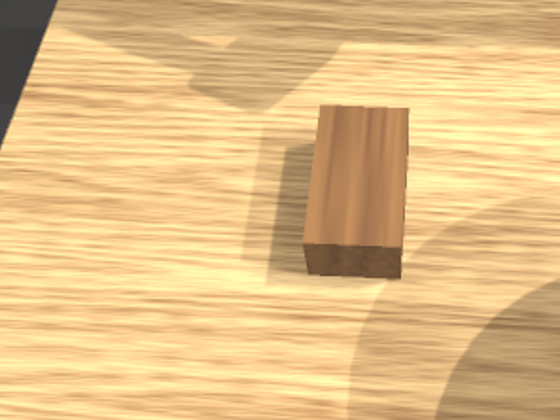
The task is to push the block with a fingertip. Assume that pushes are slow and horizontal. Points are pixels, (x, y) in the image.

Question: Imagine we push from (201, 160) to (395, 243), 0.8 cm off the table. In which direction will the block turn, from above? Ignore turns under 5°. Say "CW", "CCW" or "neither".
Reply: CCW
